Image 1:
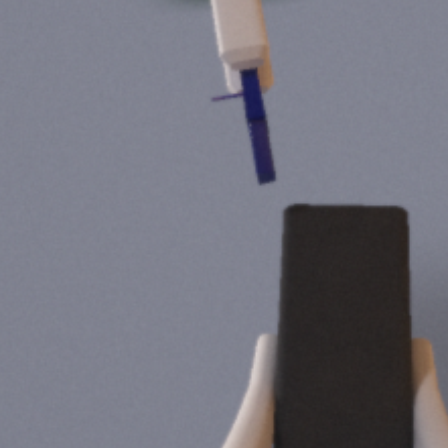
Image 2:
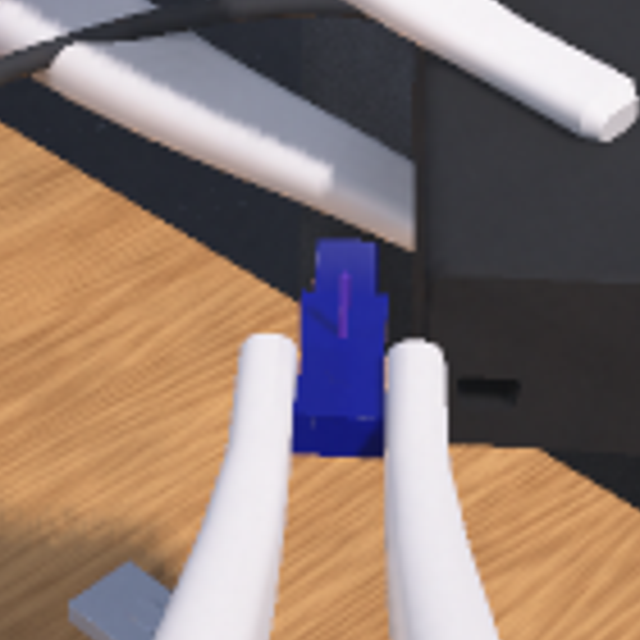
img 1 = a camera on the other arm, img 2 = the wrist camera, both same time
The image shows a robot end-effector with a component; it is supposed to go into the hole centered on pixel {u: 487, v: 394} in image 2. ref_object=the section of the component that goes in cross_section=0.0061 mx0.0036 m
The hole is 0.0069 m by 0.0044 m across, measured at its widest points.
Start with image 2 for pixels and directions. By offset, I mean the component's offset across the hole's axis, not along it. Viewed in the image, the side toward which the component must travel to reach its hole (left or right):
Right
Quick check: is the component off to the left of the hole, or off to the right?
It's off to the left.
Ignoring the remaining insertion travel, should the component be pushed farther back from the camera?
Yes.
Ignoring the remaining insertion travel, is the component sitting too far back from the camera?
No.
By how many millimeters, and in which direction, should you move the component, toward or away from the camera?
20.3 mm away from the camera
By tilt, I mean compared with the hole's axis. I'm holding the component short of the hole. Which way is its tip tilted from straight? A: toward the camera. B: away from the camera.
B
